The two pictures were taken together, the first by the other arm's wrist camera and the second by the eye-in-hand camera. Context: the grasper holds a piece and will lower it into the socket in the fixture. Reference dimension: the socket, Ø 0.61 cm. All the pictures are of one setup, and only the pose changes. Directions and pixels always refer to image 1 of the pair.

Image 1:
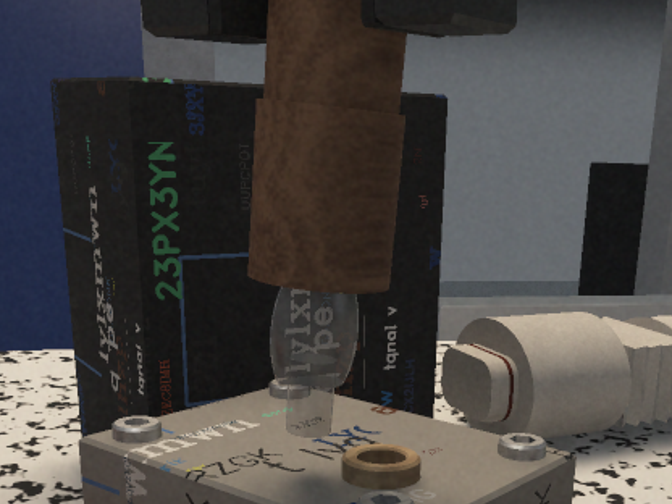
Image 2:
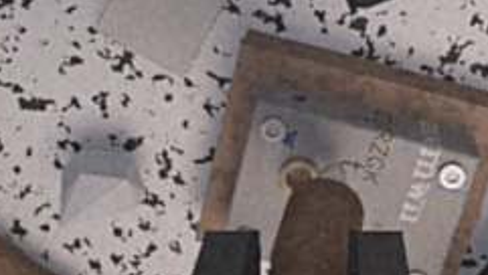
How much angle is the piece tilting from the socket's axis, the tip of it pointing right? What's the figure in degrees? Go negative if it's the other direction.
-4.0

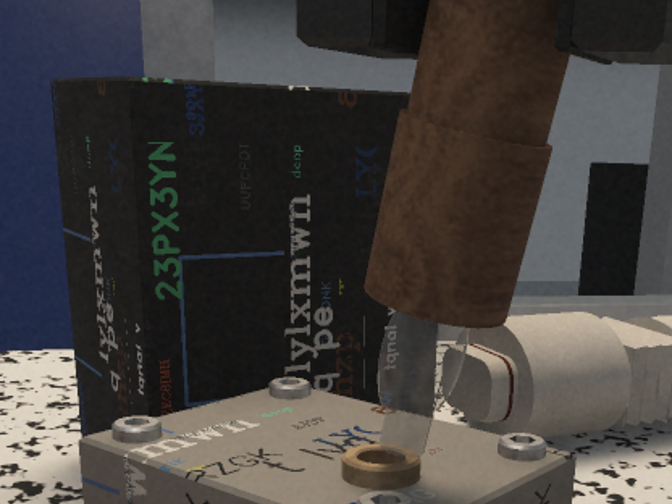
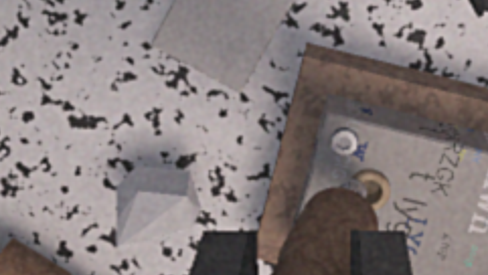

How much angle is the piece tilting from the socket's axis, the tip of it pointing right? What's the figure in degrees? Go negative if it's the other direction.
-10.3
